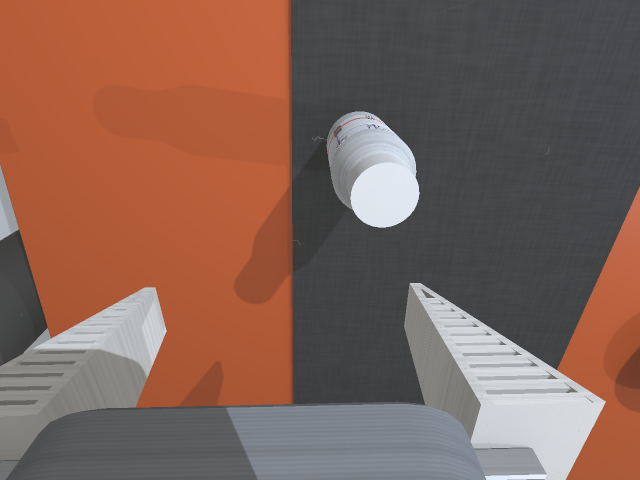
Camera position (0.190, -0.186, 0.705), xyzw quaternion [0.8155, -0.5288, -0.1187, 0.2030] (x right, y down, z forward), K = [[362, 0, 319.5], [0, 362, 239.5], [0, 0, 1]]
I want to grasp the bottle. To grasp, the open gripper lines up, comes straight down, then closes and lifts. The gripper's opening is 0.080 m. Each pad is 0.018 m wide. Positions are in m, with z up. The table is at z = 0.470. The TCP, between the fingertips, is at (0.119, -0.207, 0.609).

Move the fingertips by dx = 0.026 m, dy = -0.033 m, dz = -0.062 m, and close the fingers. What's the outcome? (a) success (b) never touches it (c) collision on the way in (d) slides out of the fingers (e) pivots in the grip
a

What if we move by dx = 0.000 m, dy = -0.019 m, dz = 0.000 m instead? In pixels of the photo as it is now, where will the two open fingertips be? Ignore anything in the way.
(218, 328) and (455, 323)

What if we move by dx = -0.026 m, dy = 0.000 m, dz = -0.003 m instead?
(146, 358) and (368, 354)

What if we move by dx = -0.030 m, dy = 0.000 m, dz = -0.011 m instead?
(153, 349) and (360, 345)

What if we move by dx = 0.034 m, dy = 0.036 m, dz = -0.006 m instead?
(68, 168) and (353, 164)

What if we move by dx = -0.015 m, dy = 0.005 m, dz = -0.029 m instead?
(166, 289) and (361, 285)

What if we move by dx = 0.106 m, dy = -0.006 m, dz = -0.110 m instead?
(309, 7) and (475, 6)

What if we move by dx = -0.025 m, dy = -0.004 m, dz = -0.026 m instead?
(178, 318) and (368, 314)

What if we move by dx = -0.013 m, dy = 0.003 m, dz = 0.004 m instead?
(137, 344) and (380, 339)
